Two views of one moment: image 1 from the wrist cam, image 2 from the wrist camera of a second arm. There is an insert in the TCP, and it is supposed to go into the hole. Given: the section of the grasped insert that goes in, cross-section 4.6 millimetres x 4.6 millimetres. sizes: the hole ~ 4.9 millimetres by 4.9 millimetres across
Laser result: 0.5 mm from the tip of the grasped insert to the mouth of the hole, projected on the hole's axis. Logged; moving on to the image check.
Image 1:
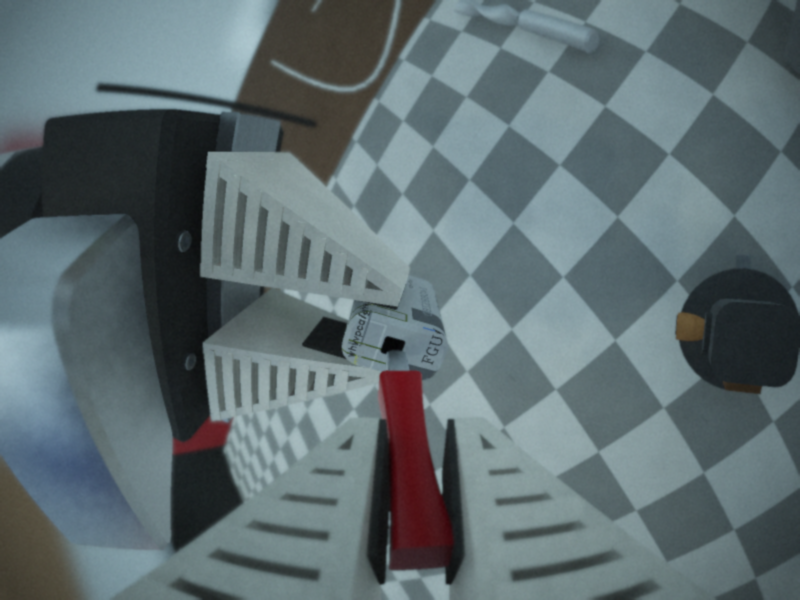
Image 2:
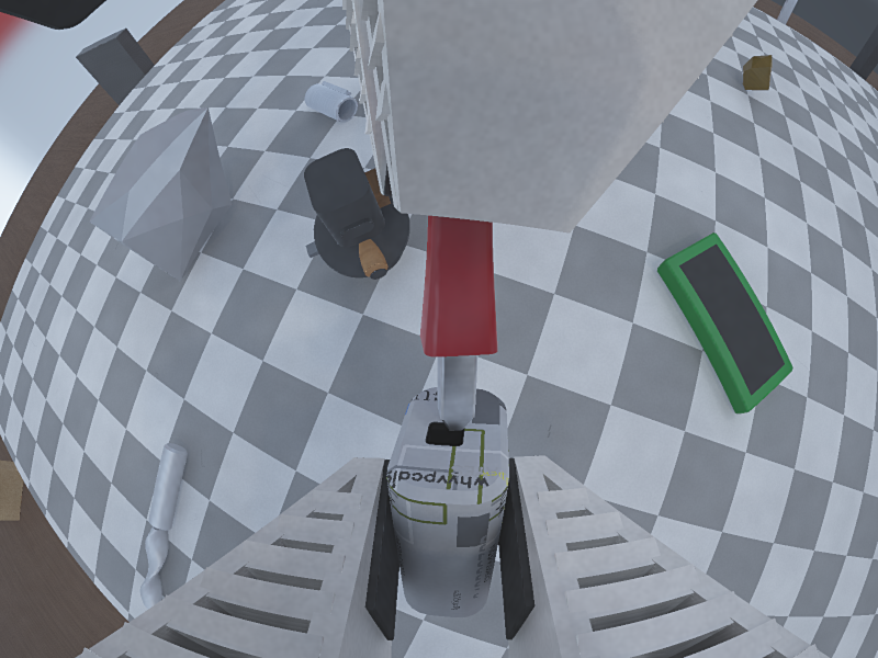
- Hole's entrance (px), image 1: (392, 346)
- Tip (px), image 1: (395, 353)
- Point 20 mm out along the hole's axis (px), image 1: (391, 402)
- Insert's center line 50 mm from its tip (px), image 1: (422, 557)
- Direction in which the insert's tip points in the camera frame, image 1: [-0.08, -0.43, 0.90]
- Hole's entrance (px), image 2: (445, 433)
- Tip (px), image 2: (455, 426)
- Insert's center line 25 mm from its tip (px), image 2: (458, 242)
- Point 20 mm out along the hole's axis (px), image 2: (445, 293)
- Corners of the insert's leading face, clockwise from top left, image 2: (447, 423), (460, 422), (463, 430), (449, 431)
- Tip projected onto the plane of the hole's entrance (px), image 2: (455, 429)
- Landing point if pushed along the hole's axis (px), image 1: (395, 352)
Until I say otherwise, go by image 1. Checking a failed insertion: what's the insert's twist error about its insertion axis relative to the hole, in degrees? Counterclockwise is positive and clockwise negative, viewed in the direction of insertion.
14.0°
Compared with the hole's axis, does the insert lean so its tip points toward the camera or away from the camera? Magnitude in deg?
Toward, 1.3°
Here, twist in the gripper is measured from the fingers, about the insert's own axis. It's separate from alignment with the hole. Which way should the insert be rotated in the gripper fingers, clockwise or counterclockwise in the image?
Counterclockwise
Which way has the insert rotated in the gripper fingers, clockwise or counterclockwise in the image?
Clockwise
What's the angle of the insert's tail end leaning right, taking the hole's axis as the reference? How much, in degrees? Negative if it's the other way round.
4.3
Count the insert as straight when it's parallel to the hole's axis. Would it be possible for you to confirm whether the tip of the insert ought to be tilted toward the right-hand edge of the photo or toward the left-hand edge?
It ought to be tilted toward the right-hand edge.
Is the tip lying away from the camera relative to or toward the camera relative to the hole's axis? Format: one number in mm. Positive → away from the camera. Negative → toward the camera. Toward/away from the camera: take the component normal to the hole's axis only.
1.5
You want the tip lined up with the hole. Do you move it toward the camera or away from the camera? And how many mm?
Toward, 1.5 mm
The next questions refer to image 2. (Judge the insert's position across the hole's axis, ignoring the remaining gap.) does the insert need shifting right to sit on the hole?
no
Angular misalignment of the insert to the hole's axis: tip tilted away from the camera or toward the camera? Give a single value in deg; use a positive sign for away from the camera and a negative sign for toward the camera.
-4.4
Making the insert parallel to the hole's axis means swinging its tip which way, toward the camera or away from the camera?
Away
